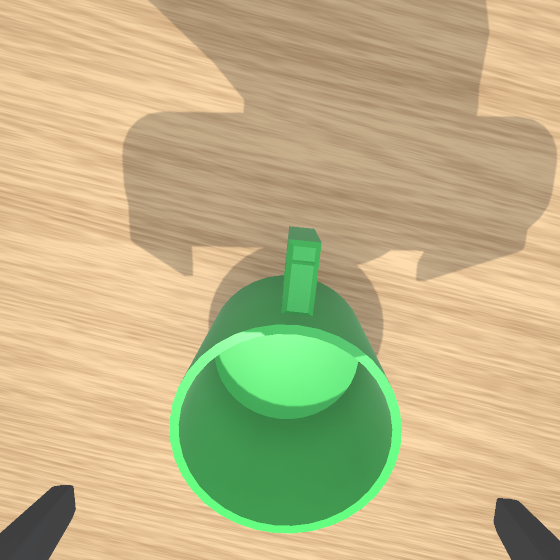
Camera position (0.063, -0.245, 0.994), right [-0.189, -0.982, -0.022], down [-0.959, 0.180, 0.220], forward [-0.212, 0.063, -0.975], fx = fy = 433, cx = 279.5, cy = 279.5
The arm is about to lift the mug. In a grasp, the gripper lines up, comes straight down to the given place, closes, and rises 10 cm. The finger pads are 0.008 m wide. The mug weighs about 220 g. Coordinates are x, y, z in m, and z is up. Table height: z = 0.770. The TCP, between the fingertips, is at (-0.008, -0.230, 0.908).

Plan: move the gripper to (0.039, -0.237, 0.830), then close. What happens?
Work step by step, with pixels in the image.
Open fingertips: (153, 247) and (407, 252)
Their height above the table: 0.060 m
Way in: clear.
The fingers overlap it by 0.009 m from their tips.
Width at the pads: 0.011 m
Once gripped, the pads press on it head-on.
Weight: about 220 g
Center of mass: (287, 366), 0.059 m horizontally from the middle of where it's gripped
The pads can hold that.
Answer: It's held firmly, and lifts cleanly.

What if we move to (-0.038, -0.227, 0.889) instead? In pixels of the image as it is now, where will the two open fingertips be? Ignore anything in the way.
(125, 539) and (460, 550)
